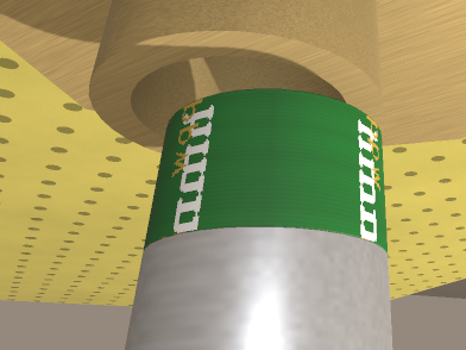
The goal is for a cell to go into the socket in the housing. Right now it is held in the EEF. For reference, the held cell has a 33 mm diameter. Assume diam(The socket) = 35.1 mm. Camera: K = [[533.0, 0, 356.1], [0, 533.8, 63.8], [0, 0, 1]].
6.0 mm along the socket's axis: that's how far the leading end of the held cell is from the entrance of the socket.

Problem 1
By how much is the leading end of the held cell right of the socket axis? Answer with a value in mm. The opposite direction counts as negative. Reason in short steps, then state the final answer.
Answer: Tip at [276, 139], socket at [242, 114]
Gap along the axis ≈ 6.0 mm
Pushed straight in, it lands at [278, 105]
Its miss has a component of 34.9 px right
Scale that way ≈ 6.16 px/mm
Offset = 34.9 / 6.16 = 5.7 mm
Answer: 5.7
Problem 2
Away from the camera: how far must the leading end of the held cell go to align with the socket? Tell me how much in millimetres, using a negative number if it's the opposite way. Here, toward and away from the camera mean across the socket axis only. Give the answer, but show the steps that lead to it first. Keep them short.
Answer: Tip at [276, 139], socket at [242, 114]
Gap along the axis ≈ 6.0 mm
Pushed straight in, it lands at [278, 105]
Its miss has a component of 10.5 px toward the camera
Scale that way ≈ 2.82 px/mm
Offset = 10.5 / 2.82 = 3.7 mm
Answer: 3.7
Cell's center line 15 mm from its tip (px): [270, 236]
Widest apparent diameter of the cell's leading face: 214 px
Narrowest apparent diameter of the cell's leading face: 90 px
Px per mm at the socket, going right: 6.1
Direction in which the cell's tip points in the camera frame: [-0.02, -0.84, 0.54]
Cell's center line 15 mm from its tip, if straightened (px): [271, 236]
